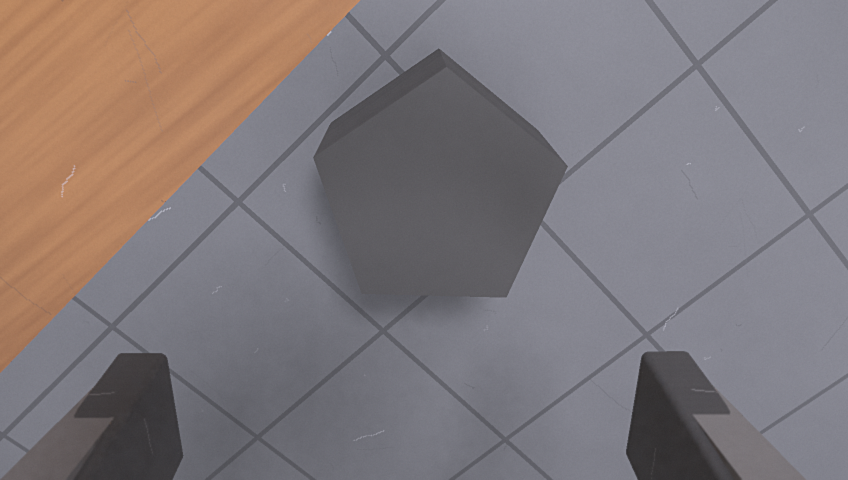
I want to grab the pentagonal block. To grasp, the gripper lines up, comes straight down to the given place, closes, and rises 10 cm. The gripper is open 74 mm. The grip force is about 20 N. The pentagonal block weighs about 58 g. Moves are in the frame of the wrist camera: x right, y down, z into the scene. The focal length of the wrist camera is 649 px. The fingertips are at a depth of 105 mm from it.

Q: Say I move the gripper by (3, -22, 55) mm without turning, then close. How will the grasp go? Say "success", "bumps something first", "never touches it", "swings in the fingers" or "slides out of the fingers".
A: success

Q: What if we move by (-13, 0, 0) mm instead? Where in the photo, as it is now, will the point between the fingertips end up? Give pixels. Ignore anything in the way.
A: (324, 406)

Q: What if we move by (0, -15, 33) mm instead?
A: (410, 298)

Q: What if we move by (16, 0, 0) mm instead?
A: (502, 405)
